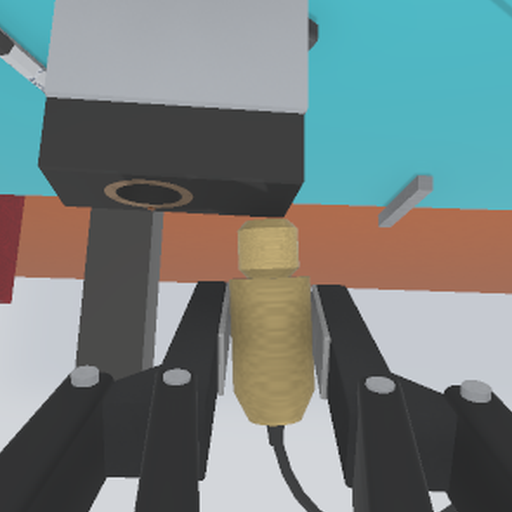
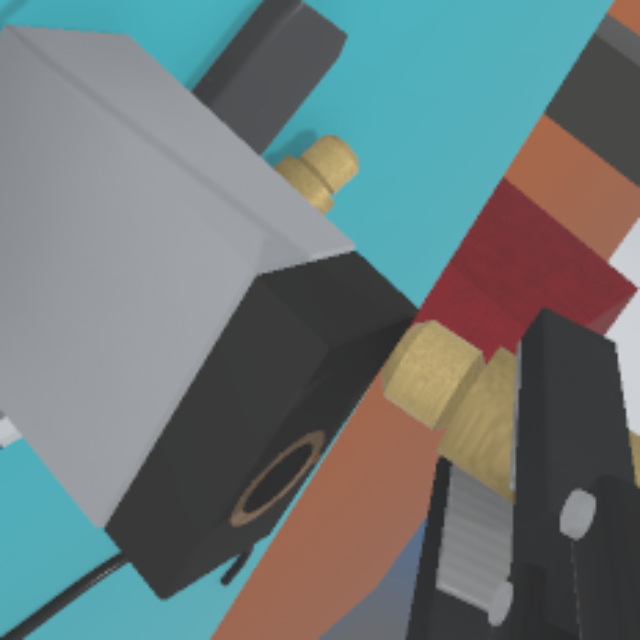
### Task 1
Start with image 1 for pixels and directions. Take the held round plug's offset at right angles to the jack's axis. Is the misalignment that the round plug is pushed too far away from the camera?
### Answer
Yes
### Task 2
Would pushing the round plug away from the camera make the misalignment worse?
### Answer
Yes
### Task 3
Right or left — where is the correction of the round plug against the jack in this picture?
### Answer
Left
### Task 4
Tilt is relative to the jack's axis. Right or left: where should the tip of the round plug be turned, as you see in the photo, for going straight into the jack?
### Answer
right
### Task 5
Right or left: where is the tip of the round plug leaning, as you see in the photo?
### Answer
left
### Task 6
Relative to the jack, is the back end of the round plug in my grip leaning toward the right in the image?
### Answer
Yes
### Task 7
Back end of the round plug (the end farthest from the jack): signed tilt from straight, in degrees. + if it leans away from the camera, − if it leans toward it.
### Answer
11°
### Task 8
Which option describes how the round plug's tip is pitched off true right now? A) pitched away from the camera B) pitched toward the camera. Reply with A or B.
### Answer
B
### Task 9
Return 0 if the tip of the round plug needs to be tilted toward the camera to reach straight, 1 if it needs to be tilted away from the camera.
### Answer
1
